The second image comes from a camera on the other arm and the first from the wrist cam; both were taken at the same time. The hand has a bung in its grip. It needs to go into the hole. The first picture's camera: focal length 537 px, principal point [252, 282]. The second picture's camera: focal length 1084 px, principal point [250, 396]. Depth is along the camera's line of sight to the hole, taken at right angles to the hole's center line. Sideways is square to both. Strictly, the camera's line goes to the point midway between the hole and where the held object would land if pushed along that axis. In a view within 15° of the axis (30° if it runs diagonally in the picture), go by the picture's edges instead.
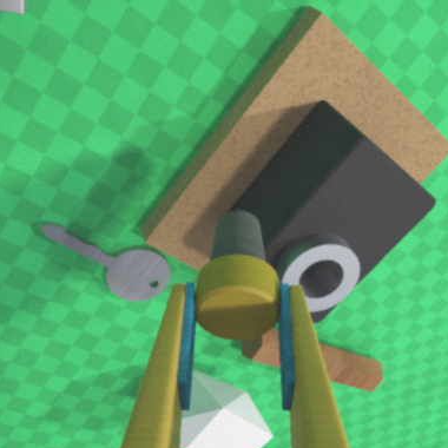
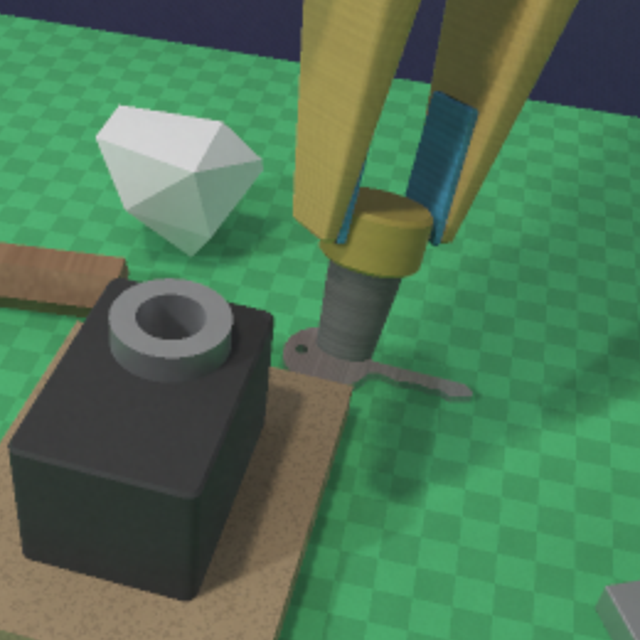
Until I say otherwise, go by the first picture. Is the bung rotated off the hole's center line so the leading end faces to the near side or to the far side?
Near side
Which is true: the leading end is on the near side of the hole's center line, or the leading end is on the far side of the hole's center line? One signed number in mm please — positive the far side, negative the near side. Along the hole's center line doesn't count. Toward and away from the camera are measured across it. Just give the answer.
-39.1
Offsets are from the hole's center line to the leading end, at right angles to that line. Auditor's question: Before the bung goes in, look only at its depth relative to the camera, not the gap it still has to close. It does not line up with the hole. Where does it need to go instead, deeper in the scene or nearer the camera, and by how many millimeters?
Deeper in the scene, 39.1 mm
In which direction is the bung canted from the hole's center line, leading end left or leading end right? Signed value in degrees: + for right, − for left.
17
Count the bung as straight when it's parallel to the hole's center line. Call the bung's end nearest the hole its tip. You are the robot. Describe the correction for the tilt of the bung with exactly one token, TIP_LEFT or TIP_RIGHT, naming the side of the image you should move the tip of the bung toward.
TIP_LEFT
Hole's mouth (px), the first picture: [321, 279]
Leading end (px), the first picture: [238, 227]
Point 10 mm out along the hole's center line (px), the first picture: [331, 296]
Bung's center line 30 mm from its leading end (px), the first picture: [237, 303]
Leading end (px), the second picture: [344, 348]
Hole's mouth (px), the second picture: [171, 316]
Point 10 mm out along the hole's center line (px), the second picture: [171, 283]
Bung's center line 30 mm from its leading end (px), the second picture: [377, 223]
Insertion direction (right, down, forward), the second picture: [-0.06, 0.72, 0.69]
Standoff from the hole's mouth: 4.2 mm
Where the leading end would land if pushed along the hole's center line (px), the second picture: [342, 361]
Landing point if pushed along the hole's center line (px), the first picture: [235, 220]
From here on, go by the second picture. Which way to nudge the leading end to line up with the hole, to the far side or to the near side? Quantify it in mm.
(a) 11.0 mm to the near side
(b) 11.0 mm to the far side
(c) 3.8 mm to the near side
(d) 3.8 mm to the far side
b
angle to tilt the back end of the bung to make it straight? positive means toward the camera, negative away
+16°
